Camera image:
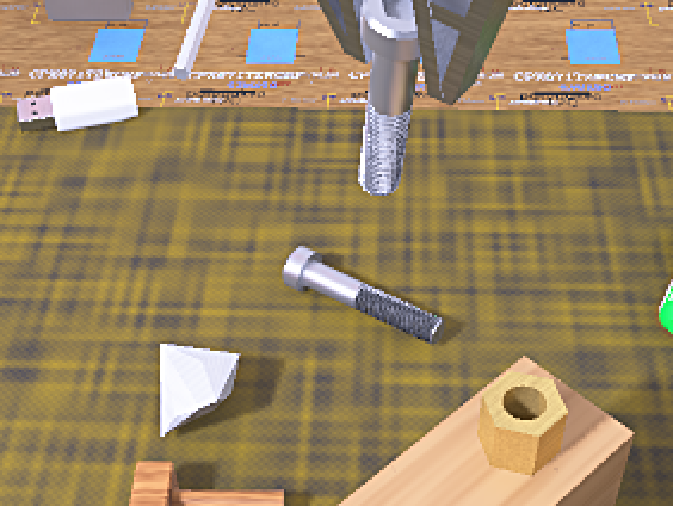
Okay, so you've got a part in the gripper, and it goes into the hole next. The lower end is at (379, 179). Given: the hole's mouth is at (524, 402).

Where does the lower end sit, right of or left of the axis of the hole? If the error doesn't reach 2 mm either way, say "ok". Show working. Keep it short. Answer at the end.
Lower end at (379, 179), hole at (524, 402)
Gap along the axis ≈ 34.9 mm
Pushed straight in, it lands at (378, 306)
Its miss has a component of 152.5 px left
Scale that way ≈ 4.96 px/mm
Offset = 152.5 / 4.96 = 30.7 mm
Answer: Left
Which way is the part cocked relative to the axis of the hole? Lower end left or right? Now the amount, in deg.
6° left
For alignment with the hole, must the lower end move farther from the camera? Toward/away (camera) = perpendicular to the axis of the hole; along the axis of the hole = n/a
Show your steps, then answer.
Lower end at (379, 179), hole at (524, 402)
Gap along the axis ≈ 34.9 mm
Pushed straight in, it lands at (378, 306)
Its miss has a component of 84.9 px farther from the camera
Scale that way ≈ 3.7 px/mm
Offset = 84.9 / 3.7 = 22.9 mm
Answer: No
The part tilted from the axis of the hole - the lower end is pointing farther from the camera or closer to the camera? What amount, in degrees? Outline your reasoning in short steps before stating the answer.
Lower end at (379, 179)
30 mm back along its center line: (392, 80)
If it were straight, that would be at (380, 44)
The difference has a component of 29.2 px closer to the camera
At about 3.52 px/mm, that's 29.2 / 3.52 = 8.3 mm
Its rear end leans asin(8.3 / 30) = 16° that way, so its lower end points farther from the camera
Answer: 16° farther
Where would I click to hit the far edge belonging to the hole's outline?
(524, 386)
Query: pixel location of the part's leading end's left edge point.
(359, 177)
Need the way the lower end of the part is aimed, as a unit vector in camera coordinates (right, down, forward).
[-0.02, 0.44, 0.90]
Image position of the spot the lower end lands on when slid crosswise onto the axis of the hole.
(544, 276)
